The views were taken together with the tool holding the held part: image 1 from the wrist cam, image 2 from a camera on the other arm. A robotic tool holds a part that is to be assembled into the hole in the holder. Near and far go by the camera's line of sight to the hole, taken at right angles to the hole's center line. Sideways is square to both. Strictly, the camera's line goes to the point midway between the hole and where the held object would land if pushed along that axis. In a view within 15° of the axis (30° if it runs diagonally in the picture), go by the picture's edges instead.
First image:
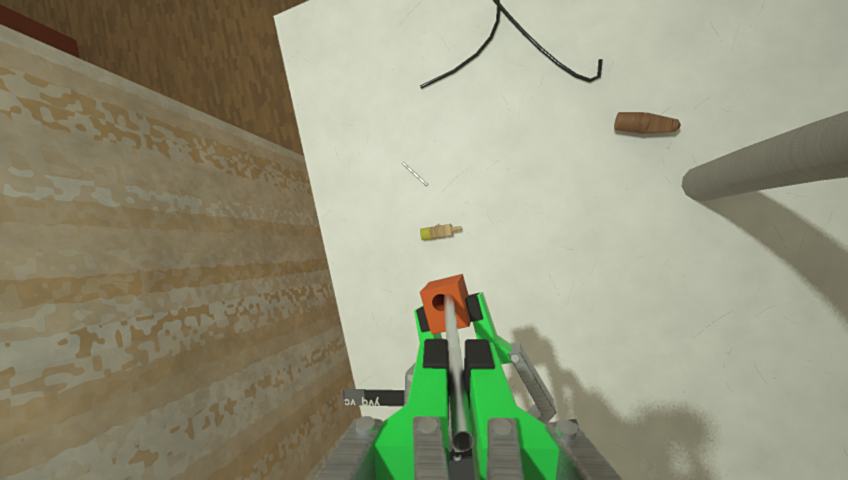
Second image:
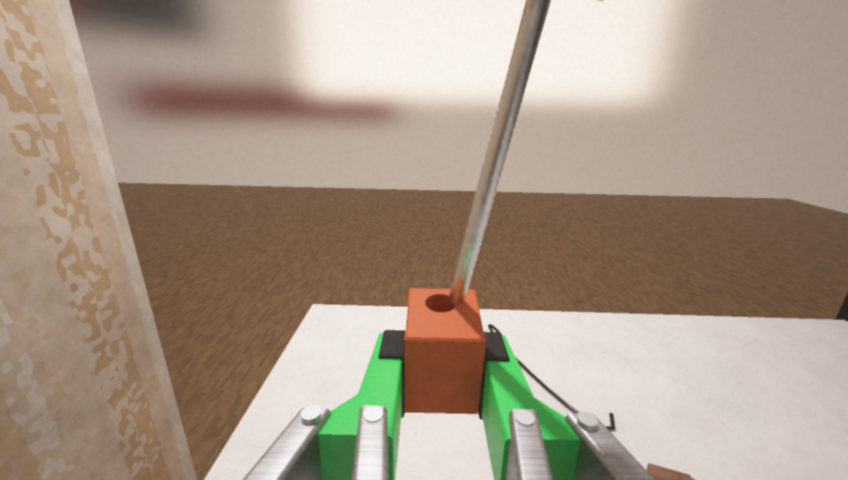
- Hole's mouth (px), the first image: (440, 302)
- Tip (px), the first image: (448, 298)
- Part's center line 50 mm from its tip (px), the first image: (451, 329)
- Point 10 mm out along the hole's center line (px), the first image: (438, 306)
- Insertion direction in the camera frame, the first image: [0.21, -0.09, 0.97]
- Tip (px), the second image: (456, 299)
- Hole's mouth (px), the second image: (440, 302)
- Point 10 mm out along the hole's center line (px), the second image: (441, 278)
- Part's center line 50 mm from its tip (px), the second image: (494, 161)
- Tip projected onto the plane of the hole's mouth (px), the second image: (456, 300)
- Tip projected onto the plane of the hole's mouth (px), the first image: (448, 298)
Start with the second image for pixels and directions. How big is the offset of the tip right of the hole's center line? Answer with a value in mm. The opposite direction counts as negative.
5.3
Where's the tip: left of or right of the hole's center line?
Right
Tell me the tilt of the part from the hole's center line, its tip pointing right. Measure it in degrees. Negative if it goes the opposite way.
-9
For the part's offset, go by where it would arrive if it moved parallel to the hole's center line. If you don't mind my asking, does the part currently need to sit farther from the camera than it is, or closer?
closer
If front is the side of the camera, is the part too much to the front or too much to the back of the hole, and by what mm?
Too much to the back, 2.0 mm.
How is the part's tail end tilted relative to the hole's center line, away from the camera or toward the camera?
Toward
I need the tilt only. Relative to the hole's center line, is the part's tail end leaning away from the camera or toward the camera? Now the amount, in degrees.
Toward, 4°
